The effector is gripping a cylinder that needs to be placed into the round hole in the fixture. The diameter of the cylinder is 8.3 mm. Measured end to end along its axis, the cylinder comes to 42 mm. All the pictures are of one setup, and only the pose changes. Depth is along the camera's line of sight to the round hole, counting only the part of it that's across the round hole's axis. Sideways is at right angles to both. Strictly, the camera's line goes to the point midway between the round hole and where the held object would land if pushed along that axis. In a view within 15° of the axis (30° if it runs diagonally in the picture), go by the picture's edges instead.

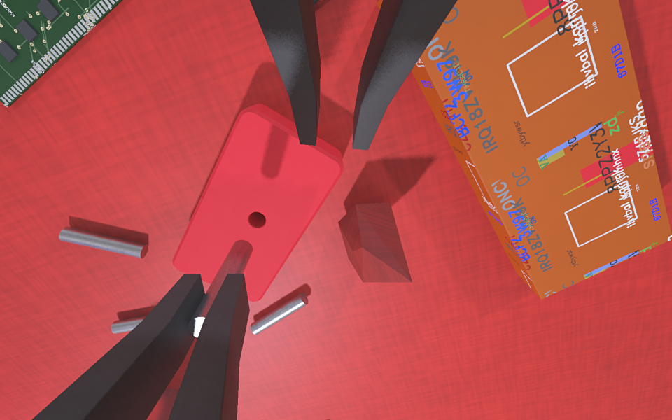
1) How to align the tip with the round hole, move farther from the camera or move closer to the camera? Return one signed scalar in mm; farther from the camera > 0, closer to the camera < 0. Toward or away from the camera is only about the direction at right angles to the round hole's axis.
0.0
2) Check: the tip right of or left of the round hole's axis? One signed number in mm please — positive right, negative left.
0.0
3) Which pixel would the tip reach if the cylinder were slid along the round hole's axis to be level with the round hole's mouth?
[257, 219]

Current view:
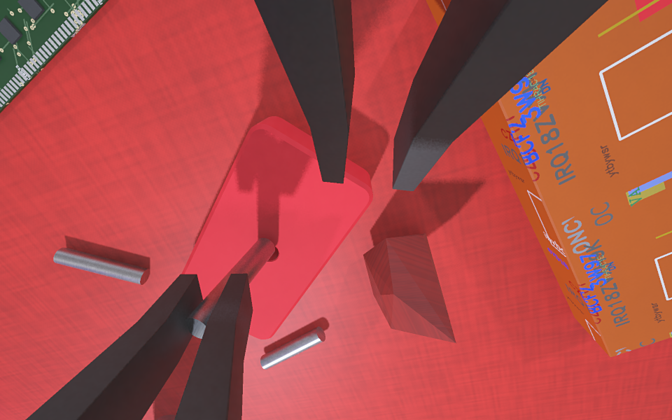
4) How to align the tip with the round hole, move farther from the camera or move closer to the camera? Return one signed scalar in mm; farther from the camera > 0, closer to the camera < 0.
3.7
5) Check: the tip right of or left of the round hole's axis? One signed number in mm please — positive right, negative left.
-2.0
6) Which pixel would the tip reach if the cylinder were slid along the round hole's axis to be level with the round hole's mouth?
[267, 244]

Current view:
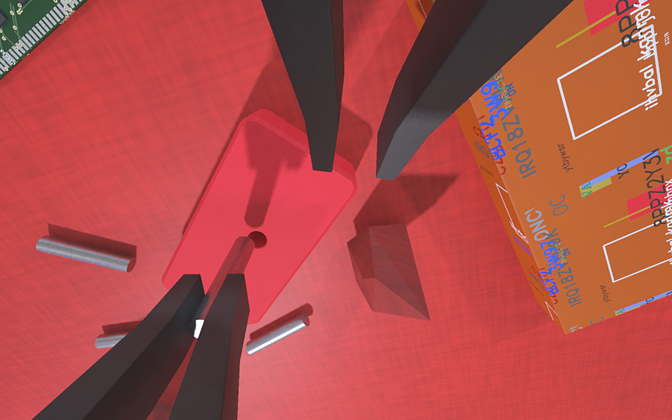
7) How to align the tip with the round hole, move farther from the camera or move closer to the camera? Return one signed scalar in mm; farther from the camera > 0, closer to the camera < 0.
1.1
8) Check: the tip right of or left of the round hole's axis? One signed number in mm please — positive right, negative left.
-3.8
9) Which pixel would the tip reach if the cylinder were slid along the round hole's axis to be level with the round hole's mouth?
[249, 234]

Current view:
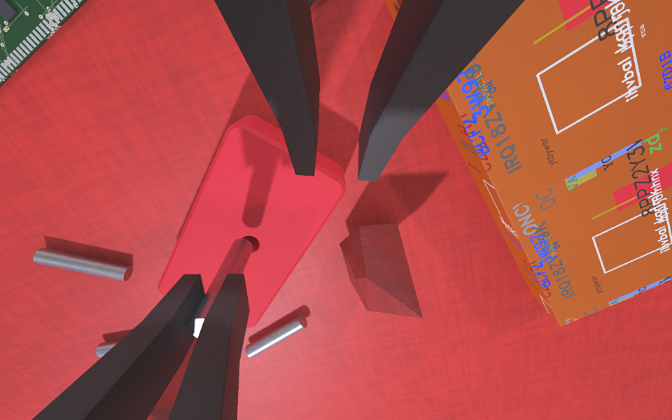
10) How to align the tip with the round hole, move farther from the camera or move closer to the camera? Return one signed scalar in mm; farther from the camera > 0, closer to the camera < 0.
3.6
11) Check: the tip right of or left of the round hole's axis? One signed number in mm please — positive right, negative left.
-2.2
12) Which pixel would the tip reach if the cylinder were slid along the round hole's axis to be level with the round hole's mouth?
[247, 236]

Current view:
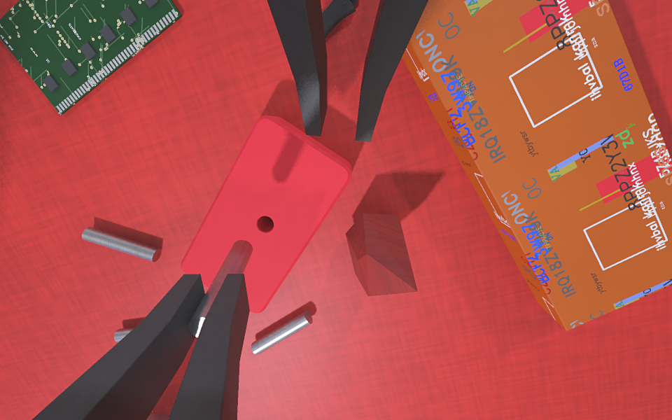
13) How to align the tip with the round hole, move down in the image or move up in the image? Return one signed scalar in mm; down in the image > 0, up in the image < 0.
-1.3
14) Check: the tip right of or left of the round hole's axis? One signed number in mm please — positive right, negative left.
-1.0
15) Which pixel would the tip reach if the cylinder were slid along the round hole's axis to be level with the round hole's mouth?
[263, 226]

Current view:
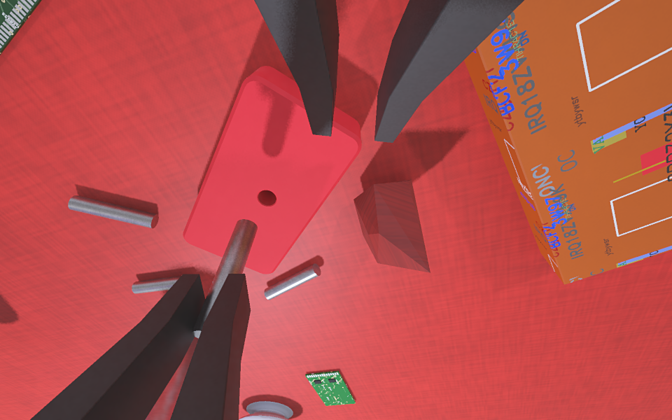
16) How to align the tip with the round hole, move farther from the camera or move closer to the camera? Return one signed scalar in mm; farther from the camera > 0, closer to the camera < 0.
1.5
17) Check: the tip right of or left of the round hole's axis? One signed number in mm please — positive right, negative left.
-3.1
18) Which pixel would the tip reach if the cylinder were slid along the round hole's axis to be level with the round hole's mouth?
[261, 193]

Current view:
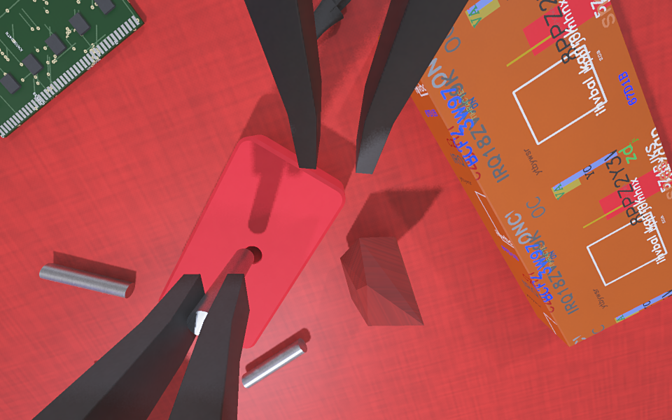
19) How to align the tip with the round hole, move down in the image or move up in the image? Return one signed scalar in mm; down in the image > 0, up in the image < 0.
3.9
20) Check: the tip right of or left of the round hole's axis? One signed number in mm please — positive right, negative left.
-0.3
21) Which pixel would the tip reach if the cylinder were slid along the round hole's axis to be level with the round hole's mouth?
[251, 247]

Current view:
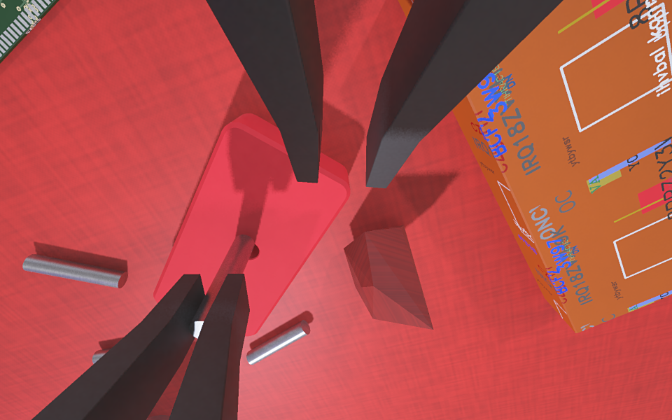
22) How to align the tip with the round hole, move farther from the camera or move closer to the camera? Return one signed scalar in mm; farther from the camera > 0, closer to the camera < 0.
3.8
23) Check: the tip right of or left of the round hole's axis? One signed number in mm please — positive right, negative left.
-2.9
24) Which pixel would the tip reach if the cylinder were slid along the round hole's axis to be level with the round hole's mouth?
[244, 241]
